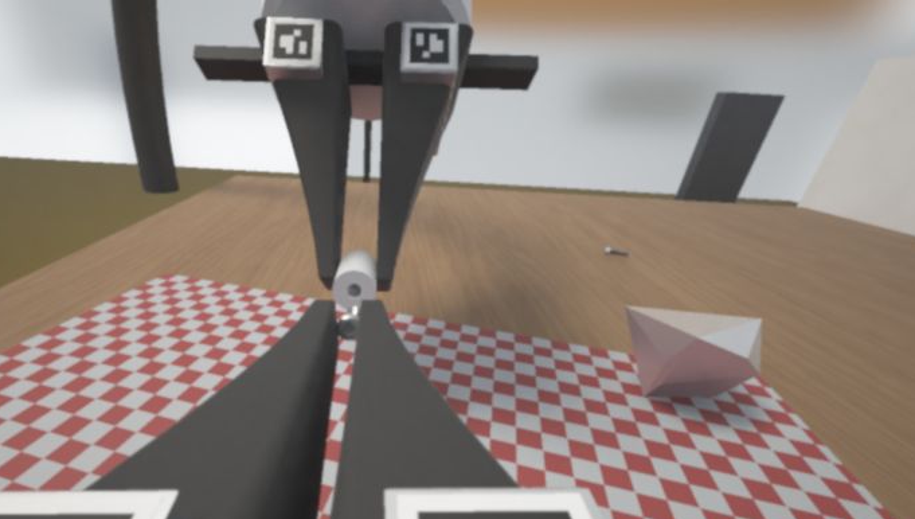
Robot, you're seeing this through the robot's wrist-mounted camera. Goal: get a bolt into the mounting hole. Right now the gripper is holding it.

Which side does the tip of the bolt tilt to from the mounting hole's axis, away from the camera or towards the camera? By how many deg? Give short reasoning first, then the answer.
Tip at [353, 312]
10 mm back along its center line: [351, 320]
If it were straight, that would be at [351, 327]
The difference has a component of 6.6 px towards the camera
At about 3.46 px/mm, that's 6.6 / 3.46 = 1.9 mm
Its back end leans asin(1.9 / 10) = 11° that way, so its tip points away from the camera
=> 11° away

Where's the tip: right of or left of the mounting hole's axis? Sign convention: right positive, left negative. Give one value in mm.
1.0

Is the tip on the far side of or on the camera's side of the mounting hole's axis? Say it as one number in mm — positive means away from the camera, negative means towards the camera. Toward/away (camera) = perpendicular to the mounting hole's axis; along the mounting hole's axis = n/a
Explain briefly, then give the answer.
Tip at [353, 312], mounting hole at [354, 291]
Gap along the axis ≈ 9.2 mm
Pushed straight in, it lands at [355, 301]
Its miss has a component of 9.3 px away from the camera
Scale that way ≈ 3.07 px/mm
Offset = 9.3 / 3.07 = 3.0 mm
=> 3.0
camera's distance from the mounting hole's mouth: 12.1 cm
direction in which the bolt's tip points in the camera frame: [-0.01, -0.23, 0.97]
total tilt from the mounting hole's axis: 11°
